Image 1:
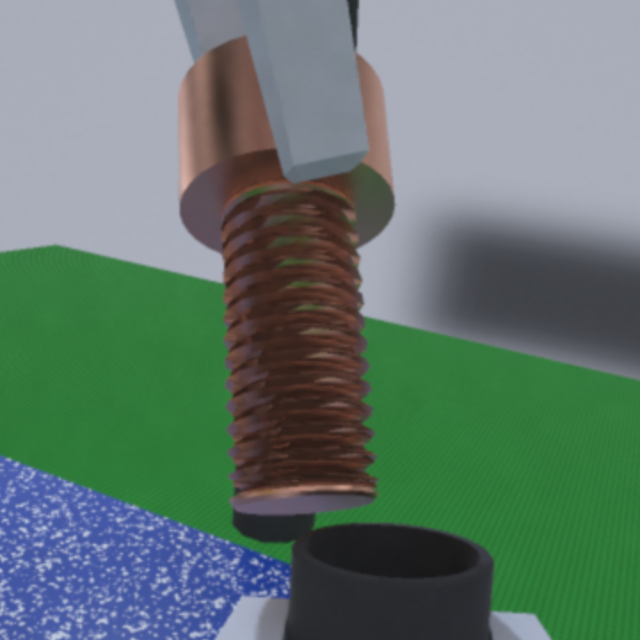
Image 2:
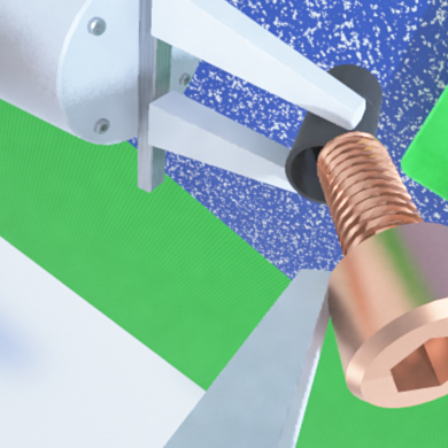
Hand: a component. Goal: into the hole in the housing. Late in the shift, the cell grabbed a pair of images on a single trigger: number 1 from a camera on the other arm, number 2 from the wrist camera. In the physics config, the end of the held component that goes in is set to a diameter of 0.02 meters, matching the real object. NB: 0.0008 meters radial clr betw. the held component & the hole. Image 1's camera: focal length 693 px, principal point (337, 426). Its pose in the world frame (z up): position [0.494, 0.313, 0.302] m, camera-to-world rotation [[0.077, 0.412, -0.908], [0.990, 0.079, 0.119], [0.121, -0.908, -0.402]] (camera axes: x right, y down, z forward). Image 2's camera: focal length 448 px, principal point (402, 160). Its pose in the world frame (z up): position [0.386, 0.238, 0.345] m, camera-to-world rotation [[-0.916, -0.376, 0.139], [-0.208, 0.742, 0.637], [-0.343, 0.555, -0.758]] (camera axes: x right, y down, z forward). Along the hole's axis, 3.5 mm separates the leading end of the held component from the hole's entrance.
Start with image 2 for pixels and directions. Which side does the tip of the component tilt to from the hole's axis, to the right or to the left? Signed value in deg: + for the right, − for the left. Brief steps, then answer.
Tip at (351, 160)
50 mm back along its center line: (413, 308)
If it were straight, that would be at (313, 320)
The difference has a component of 93.0 px to the right
At about 5.19 px/mm, that's 93.0 / 5.19 = 17.9 mm
Its back end leans asin(17.9 / 50) = 21° that way, so its tip points to the left
=> -21
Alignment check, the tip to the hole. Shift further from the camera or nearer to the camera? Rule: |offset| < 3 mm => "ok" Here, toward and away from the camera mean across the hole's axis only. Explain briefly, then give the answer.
Image 2: tip at (351, 160), hole at (326, 175)
Image 1: tip at (305, 505), hole at (392, 548)
Let g be the gap along the axis, d the offset away from image 2's camera, and s the offset to the right in image 2
s ≈ 5.8 mm
In image 2 it looks -6.0 mm out along the axis: 0.66 g + 0.75 d - 0.02 s = -6.0
In image 1 it looks 4.6 mm out along the axis: 0.96 g + 0.04 d + 0.29 s = 4.6
Solving: g = 3.5 mm, d = -10.9 mm
=> further
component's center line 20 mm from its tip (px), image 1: (297, 360)
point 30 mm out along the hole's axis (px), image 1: (407, 302)
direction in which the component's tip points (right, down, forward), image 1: [0.07, 0.97, -0.23]
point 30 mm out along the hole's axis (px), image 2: (303, 253)
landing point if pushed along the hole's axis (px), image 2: (353, 152)
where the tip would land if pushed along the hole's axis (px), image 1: (304, 531)
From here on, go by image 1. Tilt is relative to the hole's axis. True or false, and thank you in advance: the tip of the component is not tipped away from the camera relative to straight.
True
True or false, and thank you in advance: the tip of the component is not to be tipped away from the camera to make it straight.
False
